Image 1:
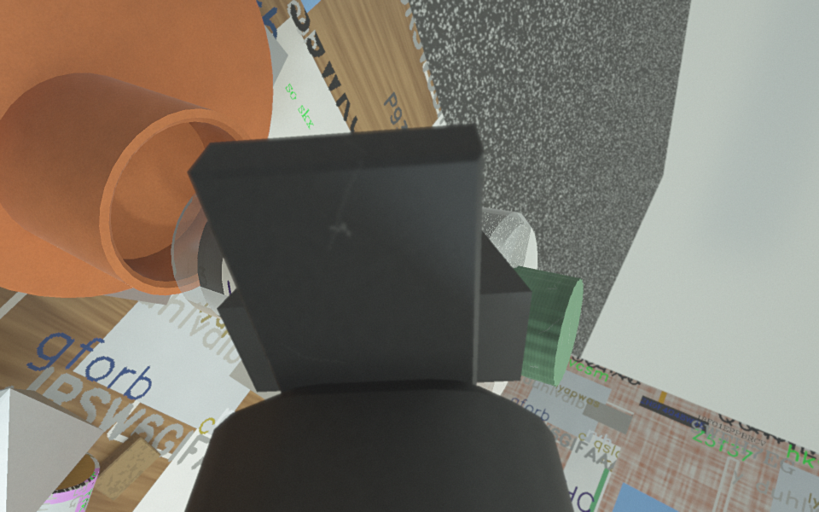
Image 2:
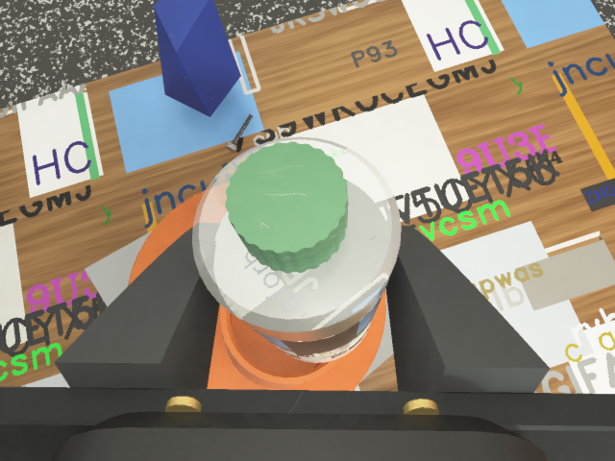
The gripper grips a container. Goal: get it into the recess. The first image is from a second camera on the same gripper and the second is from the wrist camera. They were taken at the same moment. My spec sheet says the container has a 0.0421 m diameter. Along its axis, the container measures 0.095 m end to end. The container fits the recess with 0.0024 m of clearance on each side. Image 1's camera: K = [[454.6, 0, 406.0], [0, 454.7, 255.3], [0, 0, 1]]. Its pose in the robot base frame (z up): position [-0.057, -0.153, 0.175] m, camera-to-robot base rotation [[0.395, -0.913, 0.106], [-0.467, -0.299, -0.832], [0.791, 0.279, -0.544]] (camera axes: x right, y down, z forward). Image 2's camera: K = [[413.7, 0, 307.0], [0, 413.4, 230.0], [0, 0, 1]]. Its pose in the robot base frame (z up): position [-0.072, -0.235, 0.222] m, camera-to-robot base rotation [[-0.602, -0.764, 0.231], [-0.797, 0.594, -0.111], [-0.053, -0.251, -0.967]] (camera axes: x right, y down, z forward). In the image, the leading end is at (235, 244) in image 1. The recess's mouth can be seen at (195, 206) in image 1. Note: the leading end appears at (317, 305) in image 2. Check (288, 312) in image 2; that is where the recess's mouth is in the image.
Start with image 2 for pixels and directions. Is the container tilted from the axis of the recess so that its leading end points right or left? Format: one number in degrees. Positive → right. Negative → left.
13
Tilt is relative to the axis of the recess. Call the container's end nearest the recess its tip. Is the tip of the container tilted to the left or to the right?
The tip is tilted to the right.
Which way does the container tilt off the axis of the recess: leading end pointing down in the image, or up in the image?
Up
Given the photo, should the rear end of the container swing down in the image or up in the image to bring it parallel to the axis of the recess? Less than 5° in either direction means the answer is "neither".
neither
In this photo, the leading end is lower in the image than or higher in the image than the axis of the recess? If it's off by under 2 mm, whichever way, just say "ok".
ok
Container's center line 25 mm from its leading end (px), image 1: (299, 261)
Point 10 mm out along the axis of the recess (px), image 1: (221, 217)
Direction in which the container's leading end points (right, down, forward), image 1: [-0.86, -0.19, 0.48]
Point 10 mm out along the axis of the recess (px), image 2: (291, 307)
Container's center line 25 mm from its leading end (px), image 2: (312, 290)
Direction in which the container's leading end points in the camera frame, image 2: [0.08, 0.37, 0.93]
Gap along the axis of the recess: 1.18 cm
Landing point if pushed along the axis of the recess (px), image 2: (312, 312)
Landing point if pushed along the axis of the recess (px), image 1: (205, 231)
